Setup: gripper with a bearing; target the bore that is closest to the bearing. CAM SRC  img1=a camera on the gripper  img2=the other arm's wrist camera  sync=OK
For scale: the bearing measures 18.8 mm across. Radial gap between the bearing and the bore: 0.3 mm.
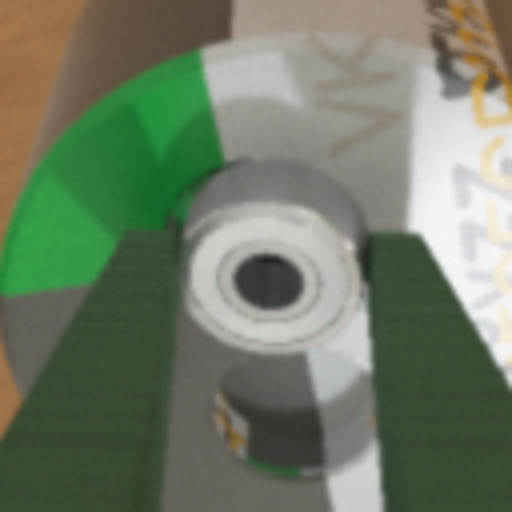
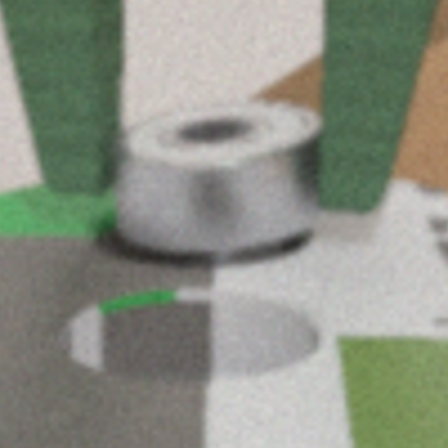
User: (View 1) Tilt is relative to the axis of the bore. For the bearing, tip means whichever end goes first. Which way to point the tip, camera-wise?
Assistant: Away from the camera.

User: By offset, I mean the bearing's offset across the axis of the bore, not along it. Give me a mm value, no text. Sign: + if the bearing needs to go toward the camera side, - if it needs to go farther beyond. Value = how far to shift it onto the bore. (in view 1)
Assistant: -1.9

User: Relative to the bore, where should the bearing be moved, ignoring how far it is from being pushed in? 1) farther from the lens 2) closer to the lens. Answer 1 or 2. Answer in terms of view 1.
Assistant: 1

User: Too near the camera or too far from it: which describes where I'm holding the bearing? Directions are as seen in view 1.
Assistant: Too near the camera.

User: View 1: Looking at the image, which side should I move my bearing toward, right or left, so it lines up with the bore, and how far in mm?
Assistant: Left, 1.8 mm

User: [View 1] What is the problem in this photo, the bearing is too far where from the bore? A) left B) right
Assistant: B

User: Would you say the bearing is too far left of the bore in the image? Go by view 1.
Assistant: No

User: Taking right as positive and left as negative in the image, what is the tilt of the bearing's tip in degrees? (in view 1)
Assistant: 5.9°

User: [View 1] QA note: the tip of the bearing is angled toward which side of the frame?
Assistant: Right
